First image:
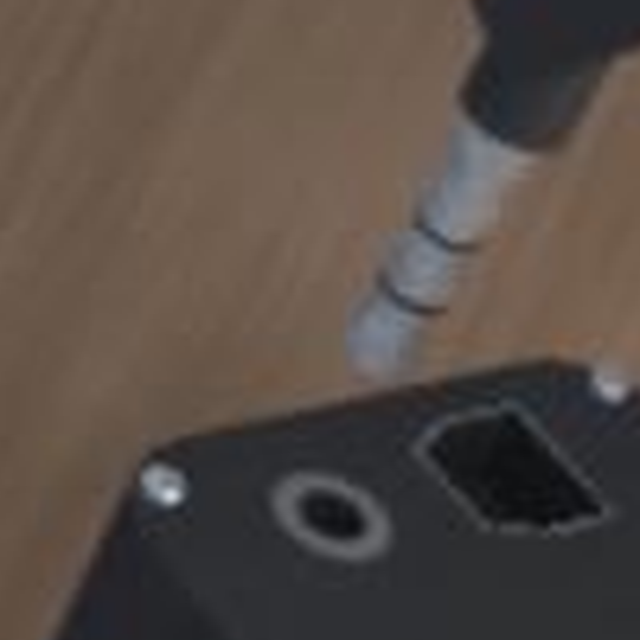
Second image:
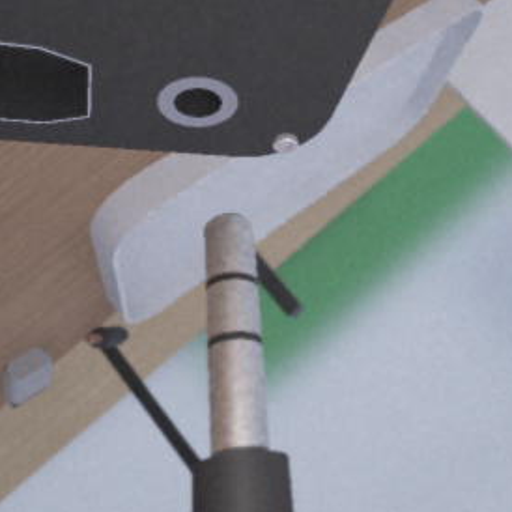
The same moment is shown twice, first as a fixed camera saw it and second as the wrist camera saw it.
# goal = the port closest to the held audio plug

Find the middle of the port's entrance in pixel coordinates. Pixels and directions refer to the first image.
(331, 516)
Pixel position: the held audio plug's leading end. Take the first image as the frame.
(370, 362)
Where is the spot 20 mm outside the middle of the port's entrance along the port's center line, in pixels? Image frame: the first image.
(415, 350)
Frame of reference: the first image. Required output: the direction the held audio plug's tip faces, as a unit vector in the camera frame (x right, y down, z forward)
[-0.47, 0.74, 0.48]
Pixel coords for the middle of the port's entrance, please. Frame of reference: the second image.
(198, 102)
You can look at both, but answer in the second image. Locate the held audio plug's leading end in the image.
(228, 221)
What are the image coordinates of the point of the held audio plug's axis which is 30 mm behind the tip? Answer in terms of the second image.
(240, 462)
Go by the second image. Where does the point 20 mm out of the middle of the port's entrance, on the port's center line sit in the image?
(202, 227)
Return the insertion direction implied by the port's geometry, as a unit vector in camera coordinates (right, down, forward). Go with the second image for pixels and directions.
[-0.12, -0.86, 0.50]
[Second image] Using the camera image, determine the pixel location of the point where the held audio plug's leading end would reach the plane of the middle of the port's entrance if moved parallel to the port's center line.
(222, 110)
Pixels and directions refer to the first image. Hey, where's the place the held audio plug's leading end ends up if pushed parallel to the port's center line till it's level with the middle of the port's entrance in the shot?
(294, 515)
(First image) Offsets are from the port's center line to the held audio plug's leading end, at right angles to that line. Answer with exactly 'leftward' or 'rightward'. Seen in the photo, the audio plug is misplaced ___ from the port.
leftward
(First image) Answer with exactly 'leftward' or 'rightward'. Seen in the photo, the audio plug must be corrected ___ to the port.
rightward
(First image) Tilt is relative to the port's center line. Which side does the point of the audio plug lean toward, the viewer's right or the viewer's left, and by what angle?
The viewer's left, 3°
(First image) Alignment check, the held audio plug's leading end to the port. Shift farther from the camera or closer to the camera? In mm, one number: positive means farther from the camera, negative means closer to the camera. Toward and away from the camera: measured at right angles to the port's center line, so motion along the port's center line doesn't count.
2.3
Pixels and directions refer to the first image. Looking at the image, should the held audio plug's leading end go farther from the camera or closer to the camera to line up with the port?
Farther
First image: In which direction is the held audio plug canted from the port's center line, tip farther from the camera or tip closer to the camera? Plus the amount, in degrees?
Farther, 1°
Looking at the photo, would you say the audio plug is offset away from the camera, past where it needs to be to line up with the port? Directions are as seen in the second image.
Yes
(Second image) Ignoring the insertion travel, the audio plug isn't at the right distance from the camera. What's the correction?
Bring it closer to the camera.
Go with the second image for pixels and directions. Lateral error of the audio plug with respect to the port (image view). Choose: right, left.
Right
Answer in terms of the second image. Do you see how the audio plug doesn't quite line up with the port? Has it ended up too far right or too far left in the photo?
It's ended up too far right.
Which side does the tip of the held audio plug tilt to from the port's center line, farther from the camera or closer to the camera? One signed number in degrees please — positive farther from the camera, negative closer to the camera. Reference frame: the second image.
3
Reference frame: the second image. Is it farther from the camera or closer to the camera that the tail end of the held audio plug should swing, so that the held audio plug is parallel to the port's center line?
Farther
